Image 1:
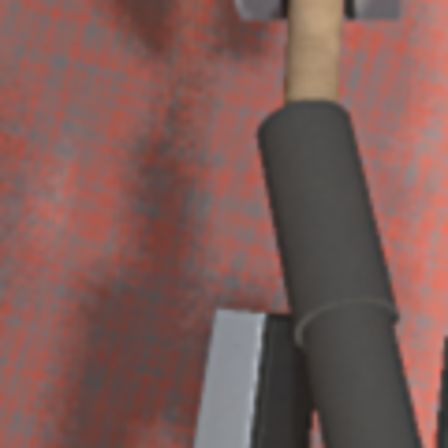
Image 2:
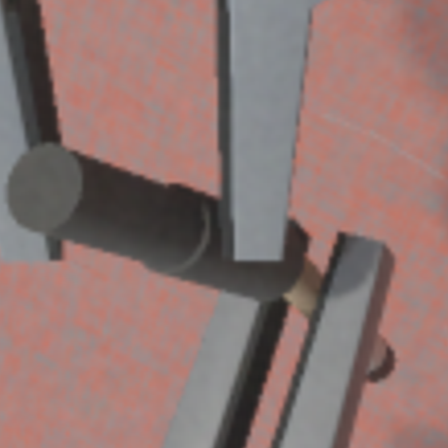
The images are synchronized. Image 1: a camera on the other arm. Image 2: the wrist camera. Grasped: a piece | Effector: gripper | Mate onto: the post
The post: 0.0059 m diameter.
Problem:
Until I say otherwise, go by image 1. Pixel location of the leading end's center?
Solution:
[303, 127]
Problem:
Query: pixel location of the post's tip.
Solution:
[310, 108]
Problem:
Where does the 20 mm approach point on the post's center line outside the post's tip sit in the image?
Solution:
[302, 287]
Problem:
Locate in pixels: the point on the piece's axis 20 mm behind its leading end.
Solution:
[339, 294]
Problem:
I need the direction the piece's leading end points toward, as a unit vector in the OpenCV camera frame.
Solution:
[-0.22, -0.72, 0.65]
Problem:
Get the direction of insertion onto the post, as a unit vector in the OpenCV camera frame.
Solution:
[0.00, -0.83, 0.56]
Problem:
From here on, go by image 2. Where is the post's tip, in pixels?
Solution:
[273, 253]
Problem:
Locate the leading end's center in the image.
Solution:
[268, 260]
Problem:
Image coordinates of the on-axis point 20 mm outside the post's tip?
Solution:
[235, 212]
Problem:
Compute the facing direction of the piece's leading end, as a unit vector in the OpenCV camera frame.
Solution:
[0.46, 0.18, 0.87]
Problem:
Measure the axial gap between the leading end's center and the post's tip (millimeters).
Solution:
3.0
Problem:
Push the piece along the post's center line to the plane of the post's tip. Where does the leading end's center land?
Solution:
[273, 266]
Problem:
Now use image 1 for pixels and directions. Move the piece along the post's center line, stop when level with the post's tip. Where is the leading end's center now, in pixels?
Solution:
[305, 101]
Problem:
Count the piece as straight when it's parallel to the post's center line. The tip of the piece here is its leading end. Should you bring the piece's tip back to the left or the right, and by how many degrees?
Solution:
The right, 12°
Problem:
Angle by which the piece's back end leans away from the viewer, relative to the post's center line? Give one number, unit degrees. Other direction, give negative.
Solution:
-9
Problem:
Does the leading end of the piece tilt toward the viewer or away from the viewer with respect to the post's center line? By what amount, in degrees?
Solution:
9° away
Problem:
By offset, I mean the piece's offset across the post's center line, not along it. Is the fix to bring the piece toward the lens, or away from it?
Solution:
Away from the lens, 1.5 mm.
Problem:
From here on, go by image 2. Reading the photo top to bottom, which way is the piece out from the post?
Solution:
Toward the bottom
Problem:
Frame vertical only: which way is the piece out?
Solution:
Toward the bottom
